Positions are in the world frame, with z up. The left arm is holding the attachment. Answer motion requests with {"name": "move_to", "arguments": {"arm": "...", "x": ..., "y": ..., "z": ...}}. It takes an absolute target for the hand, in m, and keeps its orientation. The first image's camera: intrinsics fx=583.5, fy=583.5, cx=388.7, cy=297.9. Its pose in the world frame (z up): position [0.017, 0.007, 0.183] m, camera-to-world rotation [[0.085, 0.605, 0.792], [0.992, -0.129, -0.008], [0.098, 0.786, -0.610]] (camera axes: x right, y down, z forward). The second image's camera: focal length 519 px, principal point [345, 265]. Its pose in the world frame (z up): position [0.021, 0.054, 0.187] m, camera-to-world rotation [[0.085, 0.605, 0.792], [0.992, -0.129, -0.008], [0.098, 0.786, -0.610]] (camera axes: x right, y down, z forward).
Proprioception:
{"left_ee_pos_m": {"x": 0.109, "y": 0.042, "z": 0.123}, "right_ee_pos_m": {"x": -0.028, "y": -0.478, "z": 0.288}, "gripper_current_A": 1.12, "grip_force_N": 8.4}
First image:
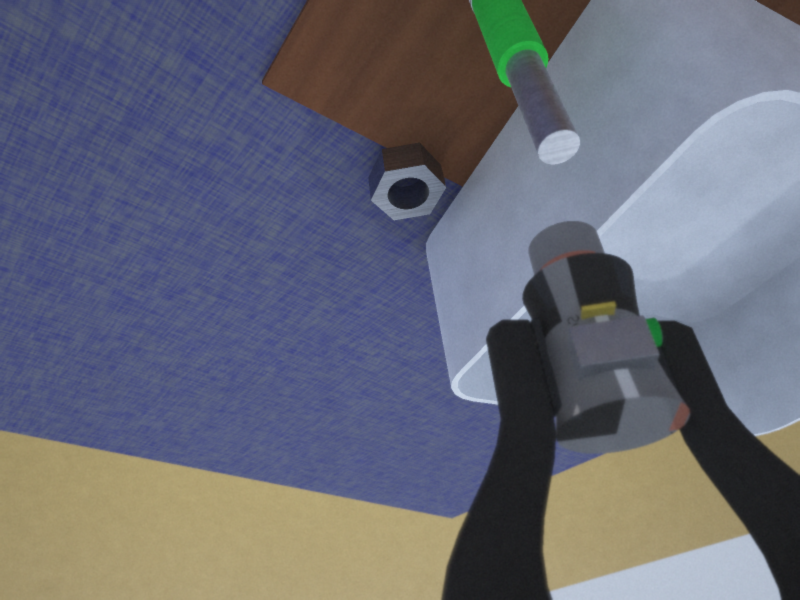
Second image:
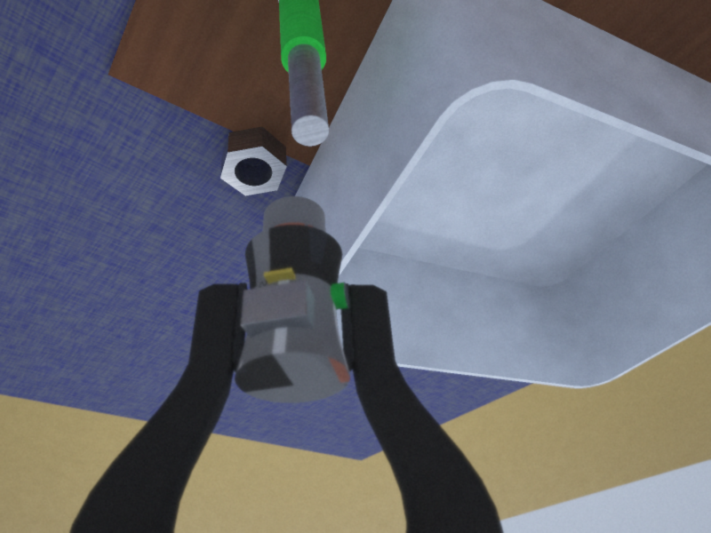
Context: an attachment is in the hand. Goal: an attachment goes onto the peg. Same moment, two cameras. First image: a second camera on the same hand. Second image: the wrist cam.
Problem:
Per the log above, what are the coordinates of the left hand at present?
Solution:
{"x": 0.109, "y": 0.042, "z": 0.123}
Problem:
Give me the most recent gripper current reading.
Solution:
1.12 A
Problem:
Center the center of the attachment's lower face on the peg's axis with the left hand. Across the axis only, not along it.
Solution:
{"name": "move_to", "arguments": {"arm": "left", "x": 0.105, "y": 0.048, "z": 0.123}}
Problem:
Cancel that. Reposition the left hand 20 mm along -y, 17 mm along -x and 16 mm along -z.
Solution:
{"name": "move_to", "arguments": {"arm": "left", "x": 0.092, "y": 0.022, "z": 0.107}}
